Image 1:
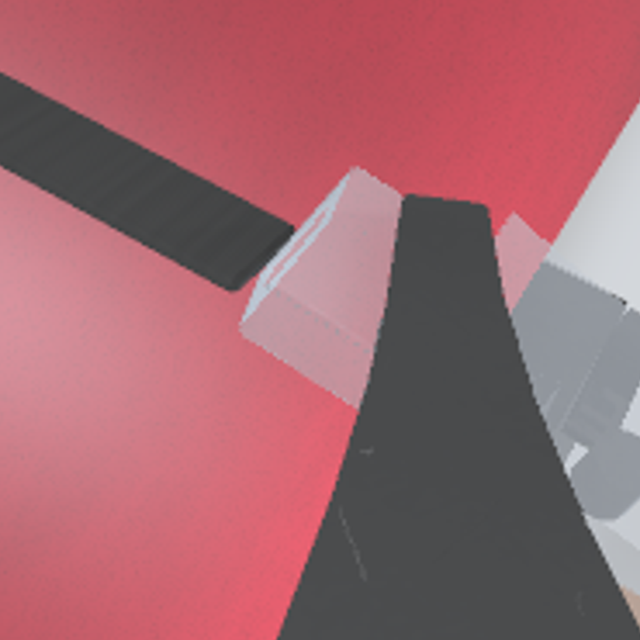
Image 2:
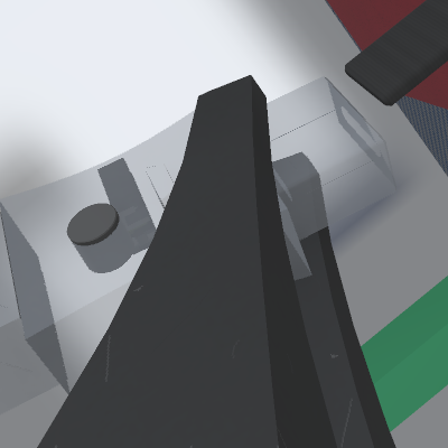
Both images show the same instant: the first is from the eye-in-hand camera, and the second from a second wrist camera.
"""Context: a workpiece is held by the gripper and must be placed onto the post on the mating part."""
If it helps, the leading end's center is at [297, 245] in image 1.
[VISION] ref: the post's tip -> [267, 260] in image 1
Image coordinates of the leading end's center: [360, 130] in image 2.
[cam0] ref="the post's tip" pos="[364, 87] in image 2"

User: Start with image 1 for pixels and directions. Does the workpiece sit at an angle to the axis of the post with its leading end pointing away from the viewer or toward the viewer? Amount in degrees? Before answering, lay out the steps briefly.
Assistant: If it were straight, the workpiece would be seen about 69° from end-on
It's seen about 81° from end-on
Its back end leans 81 - 69 = 12° away from the viewer, so its leading end points toward the viewer
Answer: 12 degrees toward
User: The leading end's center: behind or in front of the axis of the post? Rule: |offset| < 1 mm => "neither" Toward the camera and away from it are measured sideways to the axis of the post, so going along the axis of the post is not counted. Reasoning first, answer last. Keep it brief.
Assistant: Image 1: leading end at [297, 245], post at [267, 260]
Image 2: leading end at [360, 130], post at [364, 87]
Let g be the gap along the axis, d the offset away from image 1's camera, and s the offset downward in image 1
s ≈ -2.0 mm
In image 1 it looks 1.4 mm out along the axis: 0.93 g + 0.38 d = 1.4
In image 2 it looks 3.3 mm across the axis (down is positive): -1.0 d - 0.02 s = 3.3
Solving: g = 2.8 mm, d = -3.3 mm
Answer: In front
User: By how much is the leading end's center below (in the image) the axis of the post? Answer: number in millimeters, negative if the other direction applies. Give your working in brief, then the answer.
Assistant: Leading end at [297, 245], post at [267, 260]
Gap along the axis ≈ 2.9 mm
Pushed straight on, it lands at [265, 228]
Its miss has a component of 27.1 px toward the top of the picture
Scale that way ≈ 13.23 px/mm
Offset = 27.1 / 13.23 = 2.0 mm
Answer: -2.0
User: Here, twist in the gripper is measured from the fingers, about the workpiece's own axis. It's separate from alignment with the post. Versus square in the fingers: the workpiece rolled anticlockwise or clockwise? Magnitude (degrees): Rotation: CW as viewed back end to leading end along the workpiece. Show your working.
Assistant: Across its leading end, its midline runs from [246, 304] to [342, 193]
Square in the fingers, that would run from [246, 304] to [342, 193]
So it's rolled about 0°
Answer: 0 degrees
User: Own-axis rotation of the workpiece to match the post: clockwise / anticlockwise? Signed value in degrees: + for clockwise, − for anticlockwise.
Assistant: +1
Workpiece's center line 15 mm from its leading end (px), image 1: [468, 356]
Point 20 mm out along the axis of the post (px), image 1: [494, 382]
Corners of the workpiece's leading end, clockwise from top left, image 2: [324, 73], [386, 139], [399, 192], [338, 123]
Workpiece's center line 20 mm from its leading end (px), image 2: [189, 215]
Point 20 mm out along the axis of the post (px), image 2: [213, 208]
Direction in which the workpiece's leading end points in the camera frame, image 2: [0.89, -0.44, 0.11]
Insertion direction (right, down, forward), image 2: [0.78, -0.62, 0.04]
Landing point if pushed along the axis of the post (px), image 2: [381, 114]
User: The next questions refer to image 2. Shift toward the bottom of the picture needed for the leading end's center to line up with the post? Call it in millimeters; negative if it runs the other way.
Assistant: -3.3
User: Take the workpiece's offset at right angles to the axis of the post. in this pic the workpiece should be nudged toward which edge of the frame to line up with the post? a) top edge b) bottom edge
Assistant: a
